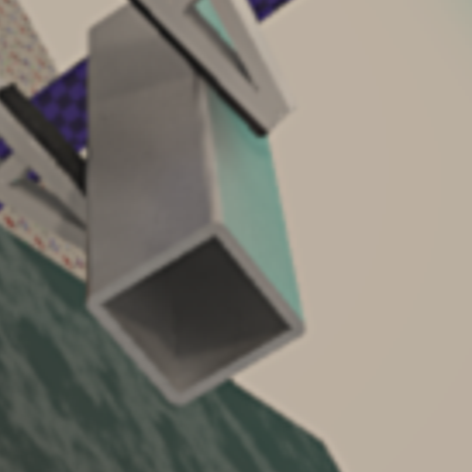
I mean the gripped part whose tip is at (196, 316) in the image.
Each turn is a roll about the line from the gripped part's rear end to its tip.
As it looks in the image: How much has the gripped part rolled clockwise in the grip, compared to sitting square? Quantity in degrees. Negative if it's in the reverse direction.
+12
